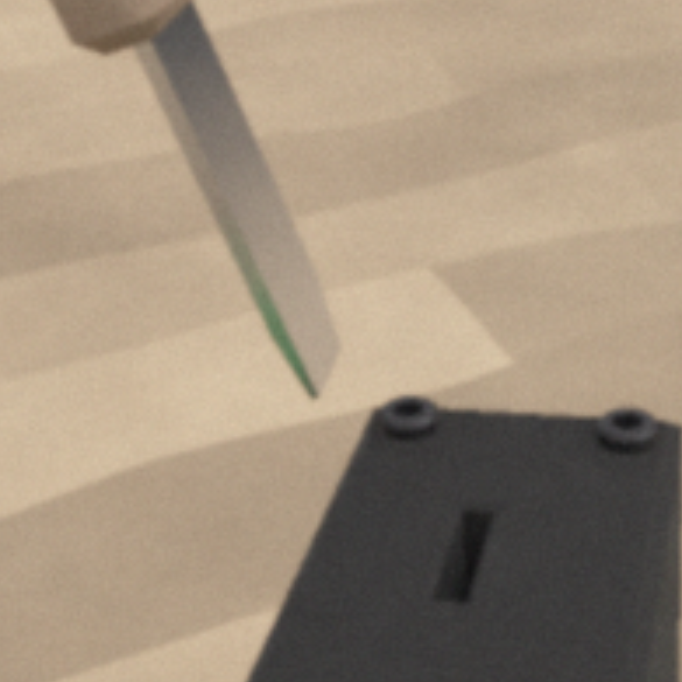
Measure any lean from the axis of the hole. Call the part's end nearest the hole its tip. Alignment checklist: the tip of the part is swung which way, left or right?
right
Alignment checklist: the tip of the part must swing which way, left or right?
left
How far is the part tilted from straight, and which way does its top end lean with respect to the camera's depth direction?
5 degrees, top end away from the camera
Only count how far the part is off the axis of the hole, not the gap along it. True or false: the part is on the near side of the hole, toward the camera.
False
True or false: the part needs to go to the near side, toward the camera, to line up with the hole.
True
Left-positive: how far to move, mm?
-11.5 mm
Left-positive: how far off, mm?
11.5 mm
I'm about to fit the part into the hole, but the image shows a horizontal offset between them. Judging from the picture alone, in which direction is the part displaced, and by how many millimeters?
Left, 11.5 mm.
